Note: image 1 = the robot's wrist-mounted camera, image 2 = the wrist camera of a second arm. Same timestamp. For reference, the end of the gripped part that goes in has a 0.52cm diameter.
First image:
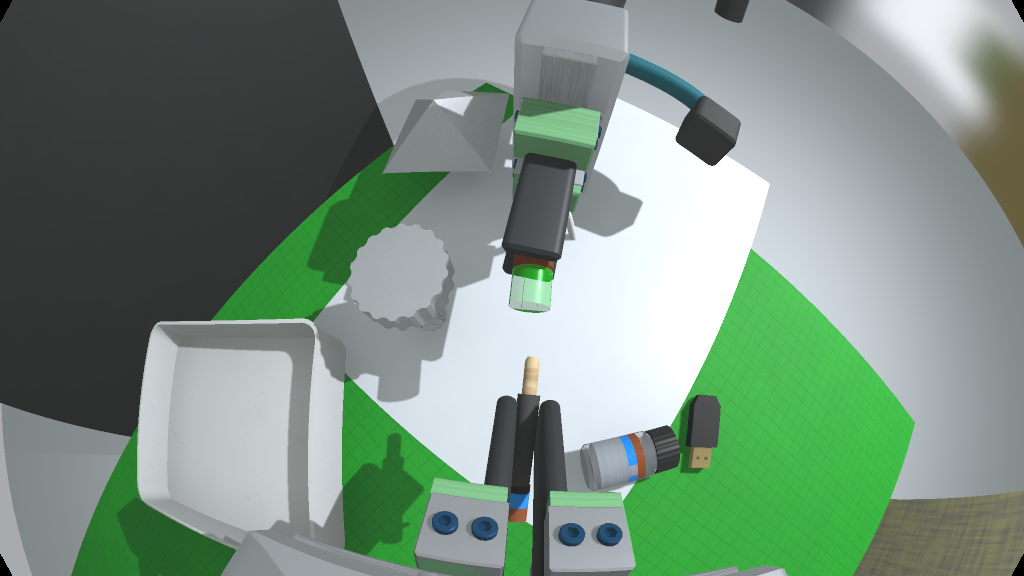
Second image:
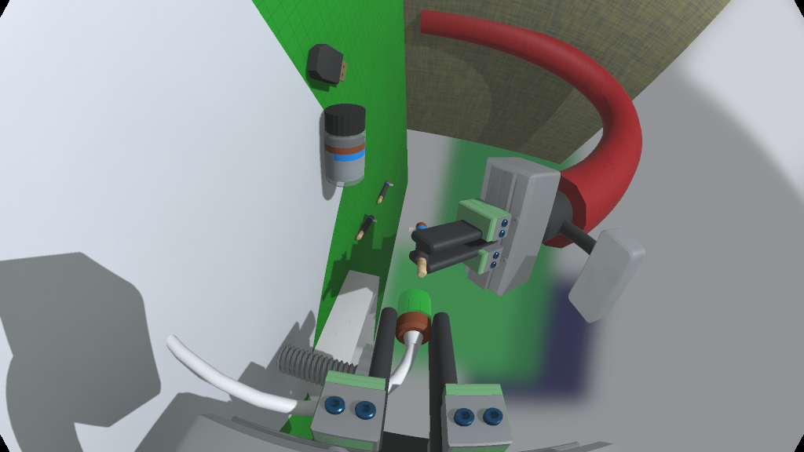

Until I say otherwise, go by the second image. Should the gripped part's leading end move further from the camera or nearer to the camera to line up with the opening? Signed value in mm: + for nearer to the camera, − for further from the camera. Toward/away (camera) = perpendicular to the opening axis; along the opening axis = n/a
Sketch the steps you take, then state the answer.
The second image: tip at x=421, y=274, opening at x=414, y=301
The first image: tip at x=532, y=357, opening at x=529, y=307
Let g be the gap along the axis, d the offset away from the second image's camera, and s the offset to the right in the second image
s ≈ 3.6 mm
In the second image it looks 14.4 mm out along the axis: 0.65 g - 0.76 d + 0.02 s = 14.4
In the first image it looks 17.5 mm out along the axis: 0.97 g - 0.04 d - 0.25 s = 17.5
Solving: g = 18.9 mm, d = -2.7 mm
So: -2.7
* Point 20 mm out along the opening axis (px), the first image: x=524, y=360
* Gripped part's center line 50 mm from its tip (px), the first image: x=517, y=495
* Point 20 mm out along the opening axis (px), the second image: x=415, y=277
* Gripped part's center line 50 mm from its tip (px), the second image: x=421, y=232
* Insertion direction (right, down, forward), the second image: [-0.05, 0.43, -0.90]
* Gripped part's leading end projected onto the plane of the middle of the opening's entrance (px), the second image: x=421, y=297
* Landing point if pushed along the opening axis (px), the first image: x=537, y=305
